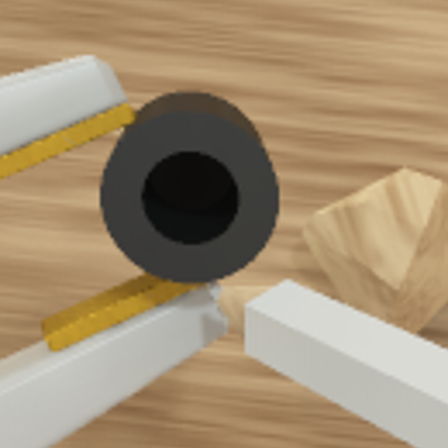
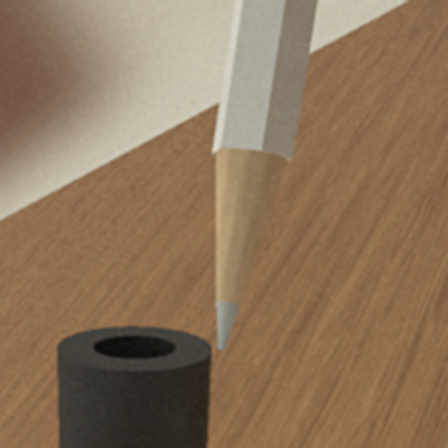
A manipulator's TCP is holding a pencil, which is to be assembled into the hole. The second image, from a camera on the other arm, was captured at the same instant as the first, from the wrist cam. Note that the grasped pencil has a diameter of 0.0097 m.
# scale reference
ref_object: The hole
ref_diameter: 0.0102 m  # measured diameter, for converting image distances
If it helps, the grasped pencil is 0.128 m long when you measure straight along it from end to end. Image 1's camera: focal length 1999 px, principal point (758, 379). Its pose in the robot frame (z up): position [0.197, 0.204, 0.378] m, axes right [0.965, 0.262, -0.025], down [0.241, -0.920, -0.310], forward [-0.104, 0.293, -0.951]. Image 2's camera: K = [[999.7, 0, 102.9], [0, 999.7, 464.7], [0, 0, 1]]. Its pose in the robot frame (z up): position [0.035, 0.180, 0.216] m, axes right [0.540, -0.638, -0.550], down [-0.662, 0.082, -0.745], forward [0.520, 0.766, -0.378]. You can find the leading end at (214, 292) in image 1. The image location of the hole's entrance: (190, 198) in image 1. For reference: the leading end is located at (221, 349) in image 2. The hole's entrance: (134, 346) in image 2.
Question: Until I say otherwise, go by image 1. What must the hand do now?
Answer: Swing the pencil's tail end 17° to the left, pivoting on its leading end. Move the pencil 2.0 mm to the left and 10.4 mm toward the top of the picture. Then slide it straight in.
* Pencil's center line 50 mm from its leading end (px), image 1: (391, 379)
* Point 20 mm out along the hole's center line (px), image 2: (136, 177)
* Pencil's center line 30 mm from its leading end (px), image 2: (262, 90)
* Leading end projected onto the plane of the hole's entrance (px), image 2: (221, 352)
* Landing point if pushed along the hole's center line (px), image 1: (214, 291)
